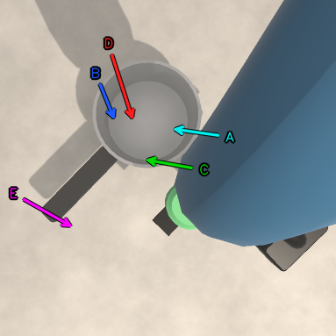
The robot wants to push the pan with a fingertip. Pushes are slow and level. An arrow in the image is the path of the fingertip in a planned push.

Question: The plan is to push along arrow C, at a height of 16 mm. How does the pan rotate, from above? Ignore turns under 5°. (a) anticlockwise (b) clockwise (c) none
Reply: b
